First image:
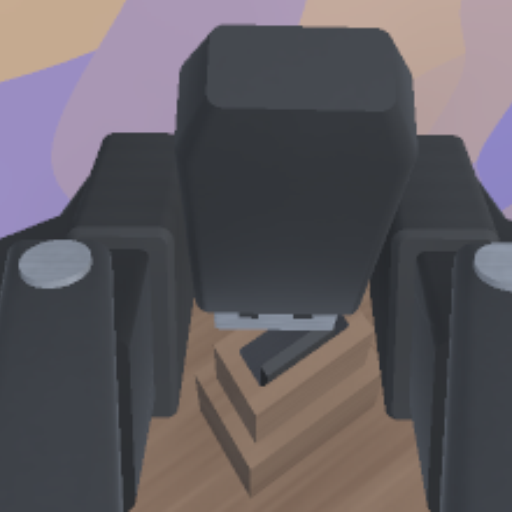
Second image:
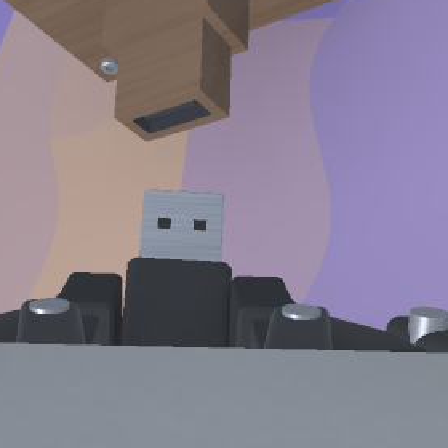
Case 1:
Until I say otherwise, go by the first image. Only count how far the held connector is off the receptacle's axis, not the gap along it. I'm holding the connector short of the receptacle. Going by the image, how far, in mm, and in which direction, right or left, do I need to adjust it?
2 mm, right
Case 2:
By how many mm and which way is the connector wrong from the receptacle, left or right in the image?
2 mm left
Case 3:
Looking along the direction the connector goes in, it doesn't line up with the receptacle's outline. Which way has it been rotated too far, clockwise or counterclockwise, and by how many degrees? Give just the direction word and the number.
clockwise 34
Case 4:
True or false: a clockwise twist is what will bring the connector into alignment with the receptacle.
False
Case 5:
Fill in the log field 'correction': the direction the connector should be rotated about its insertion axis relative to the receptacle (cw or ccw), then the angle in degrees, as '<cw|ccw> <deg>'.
ccw 34
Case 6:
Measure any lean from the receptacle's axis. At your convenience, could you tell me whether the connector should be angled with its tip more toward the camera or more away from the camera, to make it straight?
Toward
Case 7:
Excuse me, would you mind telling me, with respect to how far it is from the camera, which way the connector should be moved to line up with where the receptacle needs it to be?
Farther from the camera
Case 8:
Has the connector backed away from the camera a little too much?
No
